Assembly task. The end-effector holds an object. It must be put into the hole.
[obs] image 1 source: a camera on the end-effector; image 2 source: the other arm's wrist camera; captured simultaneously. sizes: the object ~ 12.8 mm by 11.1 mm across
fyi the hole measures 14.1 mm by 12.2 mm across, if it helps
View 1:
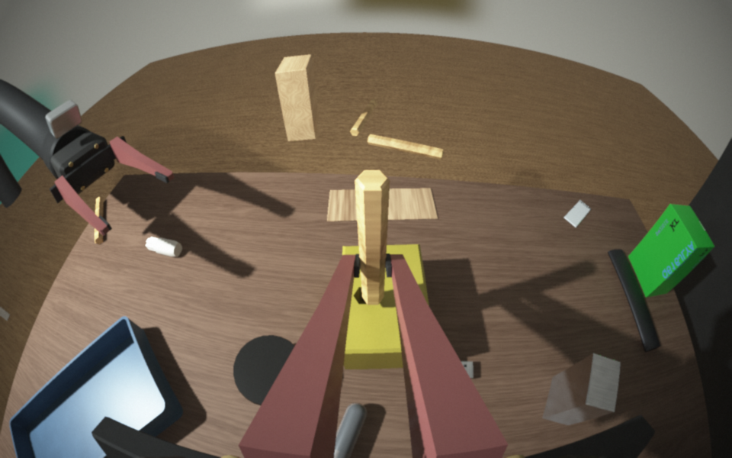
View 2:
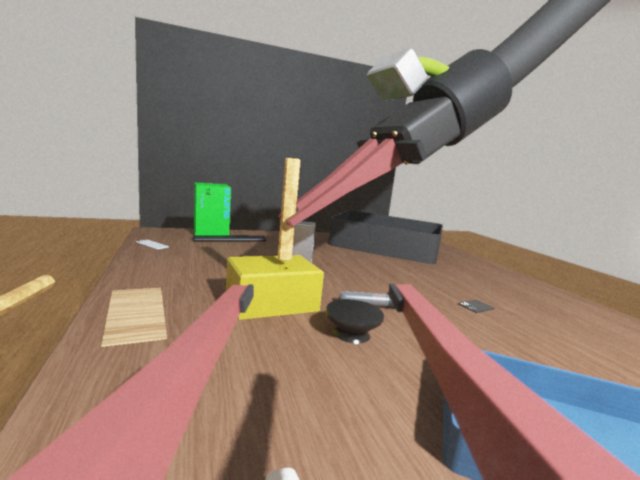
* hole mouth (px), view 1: (364, 295)
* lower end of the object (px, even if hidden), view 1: (373, 297)
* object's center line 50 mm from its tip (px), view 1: (372, 247)
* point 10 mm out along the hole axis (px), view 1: (364, 287)
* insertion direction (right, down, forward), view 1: [0.02, 0.66, 0.75]
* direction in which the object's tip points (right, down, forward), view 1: [0.02, 0.66, 0.75]
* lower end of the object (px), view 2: (284, 259)
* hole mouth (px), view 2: (280, 267)
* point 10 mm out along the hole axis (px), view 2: (281, 257)
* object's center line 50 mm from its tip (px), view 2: (288, 205)
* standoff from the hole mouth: 6.5 mm
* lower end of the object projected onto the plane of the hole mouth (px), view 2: (283, 265)
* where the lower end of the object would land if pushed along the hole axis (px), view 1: (373, 302)

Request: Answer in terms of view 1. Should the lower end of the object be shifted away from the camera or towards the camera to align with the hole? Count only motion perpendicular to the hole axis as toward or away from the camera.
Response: away

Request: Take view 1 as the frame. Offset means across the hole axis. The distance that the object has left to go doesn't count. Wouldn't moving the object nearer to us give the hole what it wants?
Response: No

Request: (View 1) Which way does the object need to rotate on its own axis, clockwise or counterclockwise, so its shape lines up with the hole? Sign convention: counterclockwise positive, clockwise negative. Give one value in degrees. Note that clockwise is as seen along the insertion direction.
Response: 1

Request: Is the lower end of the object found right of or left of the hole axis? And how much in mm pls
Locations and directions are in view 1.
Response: right, 5.2 mm

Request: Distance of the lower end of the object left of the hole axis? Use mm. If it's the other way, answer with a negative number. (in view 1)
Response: -5.2

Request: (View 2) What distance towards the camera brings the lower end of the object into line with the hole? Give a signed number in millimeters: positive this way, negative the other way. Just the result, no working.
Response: 6.6
